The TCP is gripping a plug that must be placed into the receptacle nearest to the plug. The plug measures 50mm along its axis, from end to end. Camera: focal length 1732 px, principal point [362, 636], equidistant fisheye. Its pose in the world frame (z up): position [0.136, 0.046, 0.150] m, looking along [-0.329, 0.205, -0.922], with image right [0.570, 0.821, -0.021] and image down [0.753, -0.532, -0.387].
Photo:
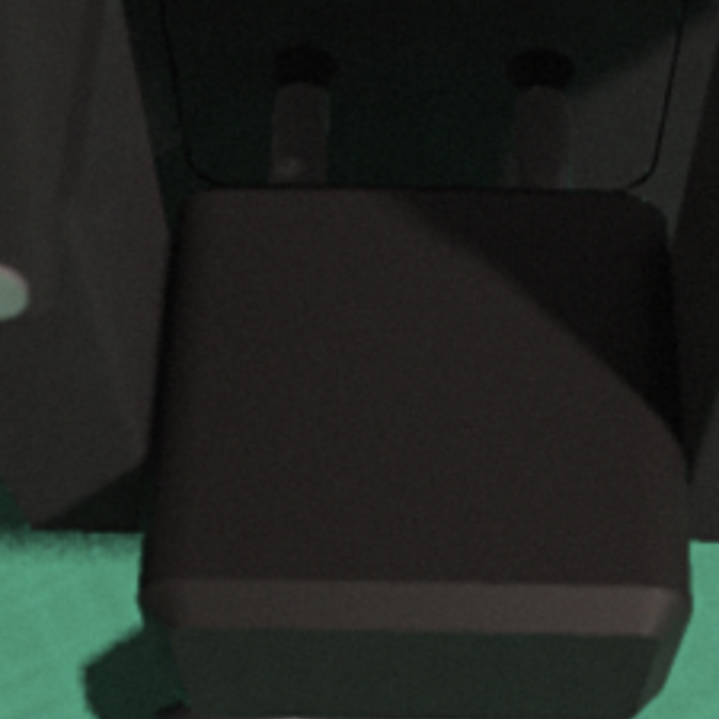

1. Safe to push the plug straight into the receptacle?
Yes. It's lined up and straight, so push it straight in.

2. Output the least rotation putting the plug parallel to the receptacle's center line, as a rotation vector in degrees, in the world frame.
[0, 0, 0]

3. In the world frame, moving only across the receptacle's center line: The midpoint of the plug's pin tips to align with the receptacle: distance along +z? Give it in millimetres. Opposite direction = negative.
0.1

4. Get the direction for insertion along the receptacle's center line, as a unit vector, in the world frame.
[-0.81, 0.59, 0.00]

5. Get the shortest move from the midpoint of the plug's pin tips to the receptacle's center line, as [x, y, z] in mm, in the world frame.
[0.0, 0.0, 0.1]
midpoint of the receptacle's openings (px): [421, 69]
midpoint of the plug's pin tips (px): [421, 97]
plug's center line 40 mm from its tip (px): [415, 548]
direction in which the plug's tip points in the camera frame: [0.03, -0.92, 0.39]
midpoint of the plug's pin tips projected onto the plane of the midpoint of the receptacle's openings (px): [422, 70]
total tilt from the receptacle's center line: 0 degrees
